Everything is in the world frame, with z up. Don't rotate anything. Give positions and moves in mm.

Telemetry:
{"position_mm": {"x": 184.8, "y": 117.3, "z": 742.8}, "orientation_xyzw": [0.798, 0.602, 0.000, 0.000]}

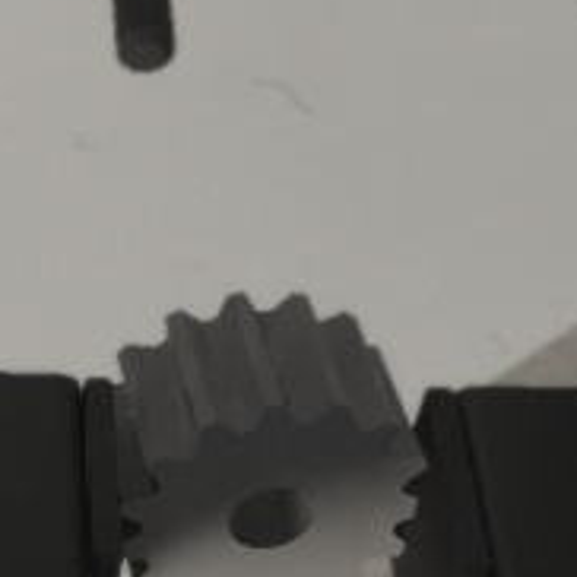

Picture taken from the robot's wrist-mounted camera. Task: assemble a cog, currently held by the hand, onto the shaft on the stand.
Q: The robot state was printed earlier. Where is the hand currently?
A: {"x": 184.8, "y": 117.3, "z": 742.8}

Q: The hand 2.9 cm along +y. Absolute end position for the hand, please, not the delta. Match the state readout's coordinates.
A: {"x": 184.8, "y": 146.3, "z": 742.8}
